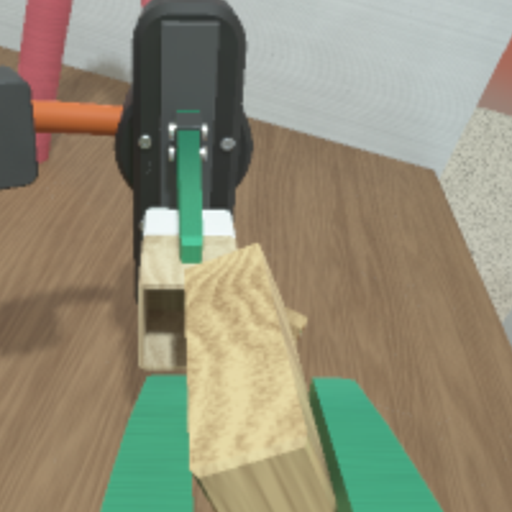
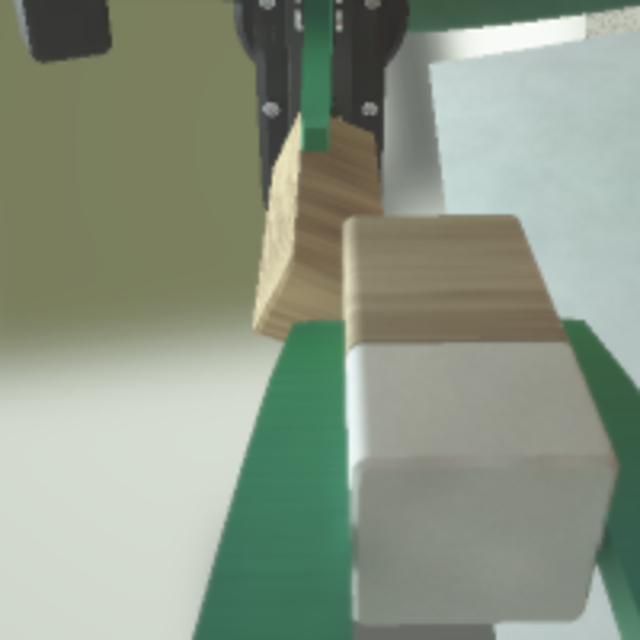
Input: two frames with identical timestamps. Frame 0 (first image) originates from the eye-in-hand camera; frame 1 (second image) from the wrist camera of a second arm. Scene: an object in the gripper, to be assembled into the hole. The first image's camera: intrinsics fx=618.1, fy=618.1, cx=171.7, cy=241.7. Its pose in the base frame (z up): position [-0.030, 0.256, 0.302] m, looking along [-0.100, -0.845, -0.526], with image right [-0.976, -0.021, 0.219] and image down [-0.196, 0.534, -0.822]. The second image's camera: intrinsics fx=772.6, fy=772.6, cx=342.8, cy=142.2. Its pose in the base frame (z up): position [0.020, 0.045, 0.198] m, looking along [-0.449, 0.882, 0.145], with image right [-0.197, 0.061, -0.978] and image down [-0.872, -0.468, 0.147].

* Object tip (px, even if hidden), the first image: (234, 284)
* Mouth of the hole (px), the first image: (190, 329)
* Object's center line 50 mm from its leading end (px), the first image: (261, 455)
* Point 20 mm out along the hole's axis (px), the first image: (192, 383)
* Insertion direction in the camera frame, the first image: [0.00, -0.47, 0.88]
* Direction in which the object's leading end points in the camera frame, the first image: [0.00, -0.47, 0.88]
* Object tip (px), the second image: (321, 314)
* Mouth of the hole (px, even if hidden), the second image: (428, 287)
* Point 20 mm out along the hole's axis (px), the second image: (415, 215)
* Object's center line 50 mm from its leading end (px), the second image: (323, 166)
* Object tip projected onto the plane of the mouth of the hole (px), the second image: (321, 336)
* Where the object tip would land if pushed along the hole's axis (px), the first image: (232, 273)

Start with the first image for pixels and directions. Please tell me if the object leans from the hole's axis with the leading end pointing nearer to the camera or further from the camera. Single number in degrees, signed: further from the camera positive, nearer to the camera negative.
0

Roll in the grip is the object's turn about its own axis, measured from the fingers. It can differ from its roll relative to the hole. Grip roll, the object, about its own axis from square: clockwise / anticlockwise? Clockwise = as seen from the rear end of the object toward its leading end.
Anticlockwise

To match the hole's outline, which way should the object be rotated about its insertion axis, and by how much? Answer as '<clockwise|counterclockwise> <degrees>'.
clockwise 24

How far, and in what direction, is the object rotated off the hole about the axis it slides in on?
24 degrees counterclockwise

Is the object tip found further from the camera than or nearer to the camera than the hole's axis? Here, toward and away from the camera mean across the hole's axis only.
Nearer

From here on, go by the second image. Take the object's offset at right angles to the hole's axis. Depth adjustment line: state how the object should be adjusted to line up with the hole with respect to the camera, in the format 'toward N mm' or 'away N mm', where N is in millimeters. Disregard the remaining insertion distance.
toward 8 mm

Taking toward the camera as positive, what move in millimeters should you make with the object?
8 mm
